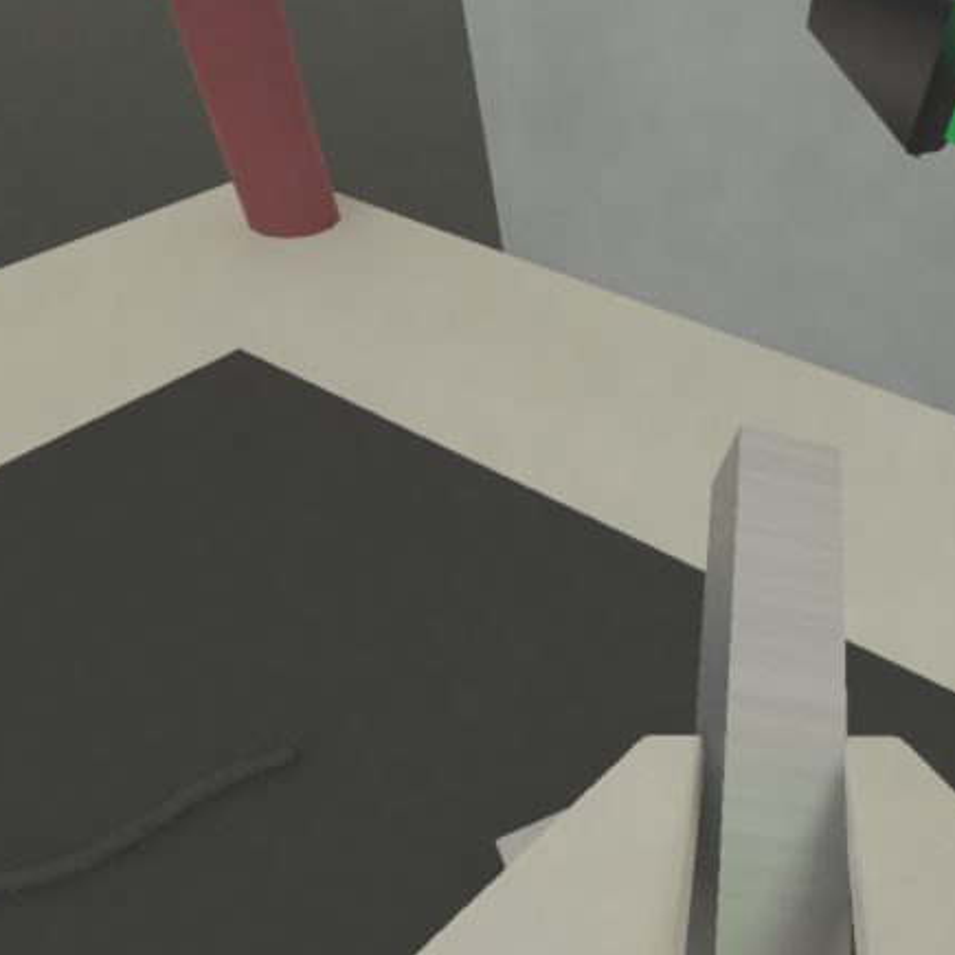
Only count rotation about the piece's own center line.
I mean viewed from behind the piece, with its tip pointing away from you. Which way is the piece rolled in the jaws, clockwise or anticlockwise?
clockwise
